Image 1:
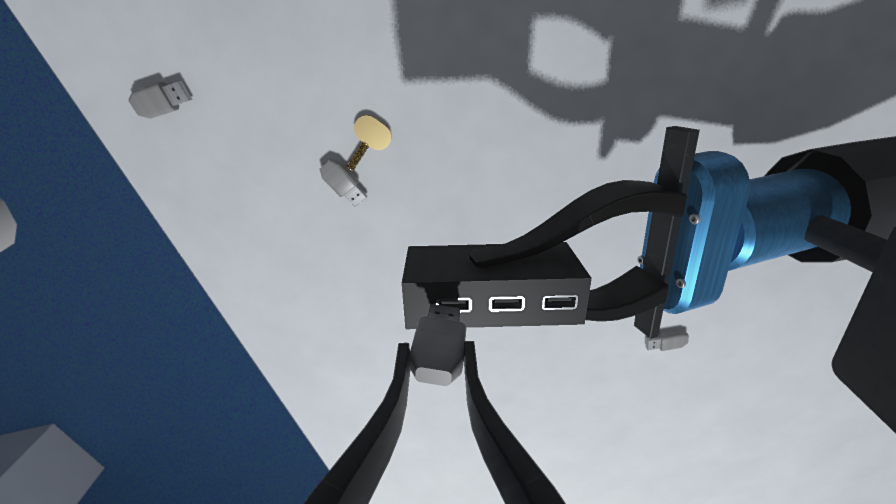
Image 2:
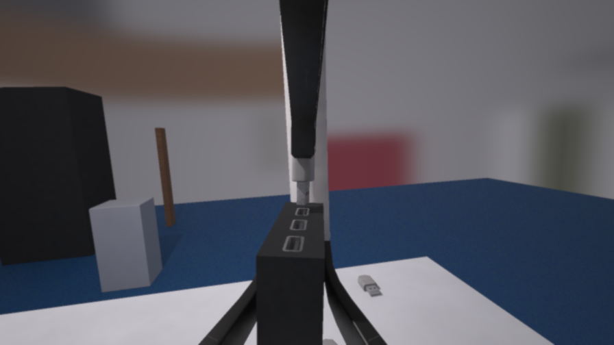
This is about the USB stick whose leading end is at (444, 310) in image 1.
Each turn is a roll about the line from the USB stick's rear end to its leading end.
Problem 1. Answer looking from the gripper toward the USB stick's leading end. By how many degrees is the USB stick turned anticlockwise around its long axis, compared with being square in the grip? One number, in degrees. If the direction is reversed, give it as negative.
-8
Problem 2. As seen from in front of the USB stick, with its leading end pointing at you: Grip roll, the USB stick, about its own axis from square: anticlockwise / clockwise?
anticlockwise
